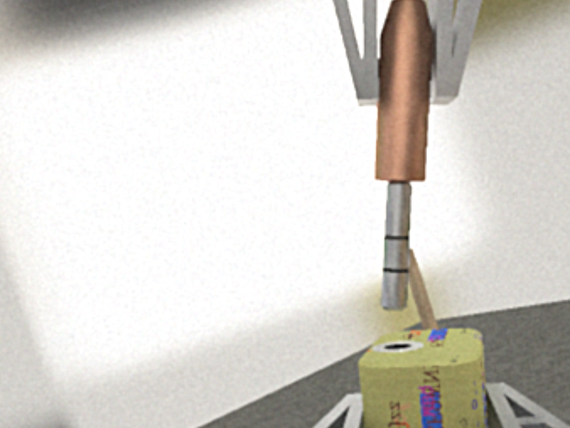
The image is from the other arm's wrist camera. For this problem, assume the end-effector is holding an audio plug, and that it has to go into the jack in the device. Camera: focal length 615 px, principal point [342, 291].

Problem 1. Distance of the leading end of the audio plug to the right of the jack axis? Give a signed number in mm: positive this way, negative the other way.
0
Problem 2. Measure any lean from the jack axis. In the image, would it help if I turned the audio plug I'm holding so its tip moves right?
Yes
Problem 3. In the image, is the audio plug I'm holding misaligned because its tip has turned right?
No
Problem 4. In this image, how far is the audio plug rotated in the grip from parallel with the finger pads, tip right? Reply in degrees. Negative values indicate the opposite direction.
-3
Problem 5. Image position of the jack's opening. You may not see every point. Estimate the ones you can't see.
[397, 346]
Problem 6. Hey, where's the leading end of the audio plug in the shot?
[393, 309]
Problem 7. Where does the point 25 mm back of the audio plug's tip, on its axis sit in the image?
[398, 202]
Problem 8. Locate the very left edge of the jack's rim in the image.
[383, 347]
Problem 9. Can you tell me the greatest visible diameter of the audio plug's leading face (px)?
19
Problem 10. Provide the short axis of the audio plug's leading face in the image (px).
3
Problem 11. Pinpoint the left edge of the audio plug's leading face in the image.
[384, 309]
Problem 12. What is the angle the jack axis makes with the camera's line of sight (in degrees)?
78
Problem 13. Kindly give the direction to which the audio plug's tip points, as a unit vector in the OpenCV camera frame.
[-0.04, 0.99, 0.11]
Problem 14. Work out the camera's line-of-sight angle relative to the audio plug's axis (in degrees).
82
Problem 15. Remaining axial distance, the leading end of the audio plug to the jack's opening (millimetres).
10 mm
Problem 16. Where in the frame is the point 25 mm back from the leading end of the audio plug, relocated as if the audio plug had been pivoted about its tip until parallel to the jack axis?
[384, 203]
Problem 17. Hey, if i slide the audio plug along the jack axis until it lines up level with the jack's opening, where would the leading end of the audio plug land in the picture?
[397, 349]
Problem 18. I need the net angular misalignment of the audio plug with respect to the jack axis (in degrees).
7
